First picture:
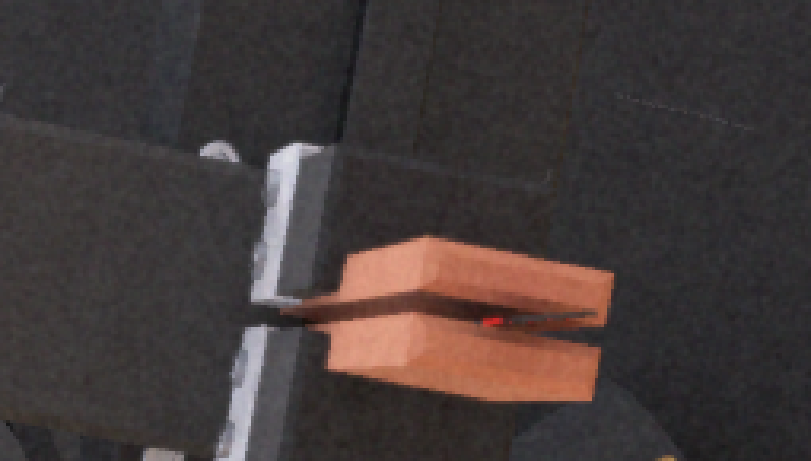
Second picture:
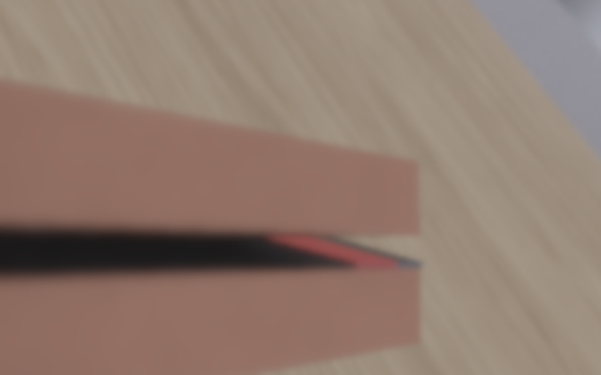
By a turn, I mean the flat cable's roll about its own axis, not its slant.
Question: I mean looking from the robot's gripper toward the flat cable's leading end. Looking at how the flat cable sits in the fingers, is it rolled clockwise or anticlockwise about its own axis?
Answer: Clockwise
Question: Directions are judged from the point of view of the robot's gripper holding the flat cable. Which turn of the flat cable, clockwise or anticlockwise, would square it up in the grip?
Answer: Anticlockwise
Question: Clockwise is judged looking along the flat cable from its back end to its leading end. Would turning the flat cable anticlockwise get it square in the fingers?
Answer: Yes
